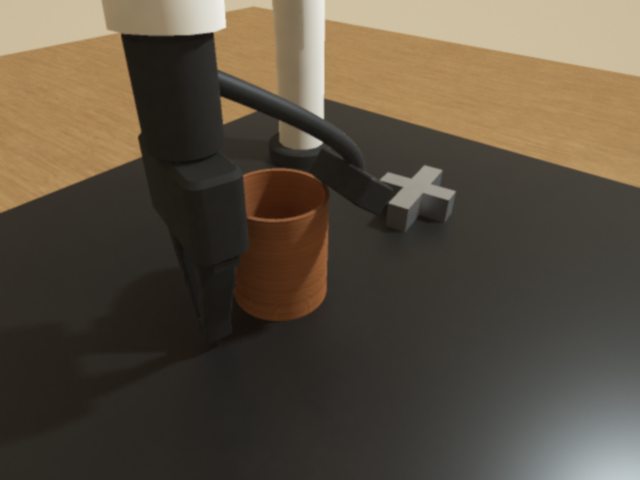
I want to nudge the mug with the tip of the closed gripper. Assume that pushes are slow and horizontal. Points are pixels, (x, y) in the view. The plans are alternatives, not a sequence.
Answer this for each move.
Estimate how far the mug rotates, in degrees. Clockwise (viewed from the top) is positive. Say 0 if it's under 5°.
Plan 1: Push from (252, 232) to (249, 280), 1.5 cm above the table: -29
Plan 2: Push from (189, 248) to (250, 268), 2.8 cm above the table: -32
